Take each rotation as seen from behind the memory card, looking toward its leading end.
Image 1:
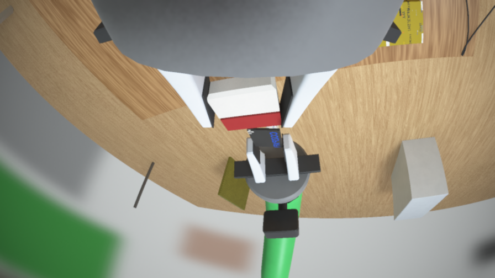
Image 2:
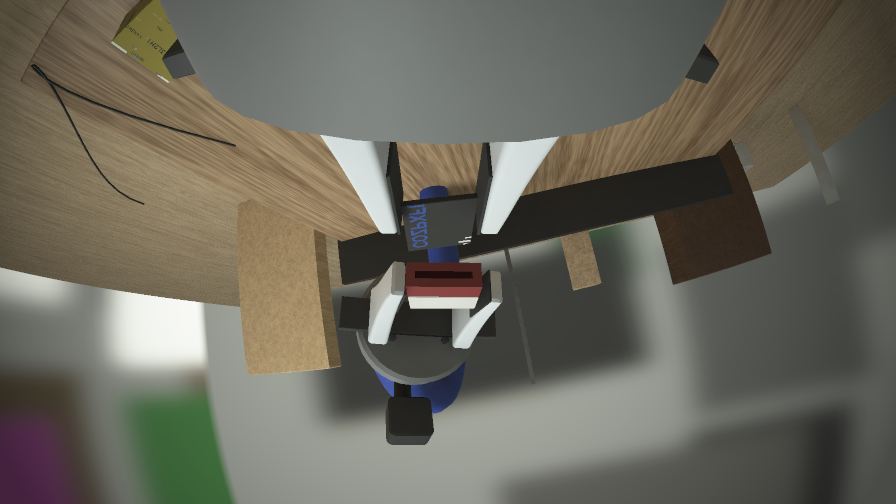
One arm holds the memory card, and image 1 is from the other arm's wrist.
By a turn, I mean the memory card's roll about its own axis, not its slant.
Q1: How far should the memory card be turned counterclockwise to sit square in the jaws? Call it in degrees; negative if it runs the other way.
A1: -8.3
